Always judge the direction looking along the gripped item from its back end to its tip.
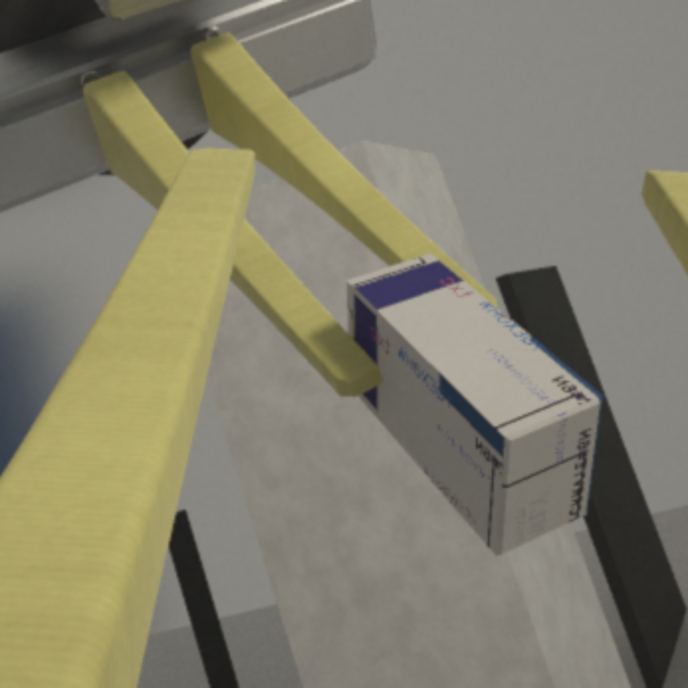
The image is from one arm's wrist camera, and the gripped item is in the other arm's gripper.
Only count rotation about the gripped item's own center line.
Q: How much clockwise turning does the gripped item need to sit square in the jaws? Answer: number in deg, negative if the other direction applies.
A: 9
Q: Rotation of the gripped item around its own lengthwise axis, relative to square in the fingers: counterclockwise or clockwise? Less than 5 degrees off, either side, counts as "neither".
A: counterclockwise
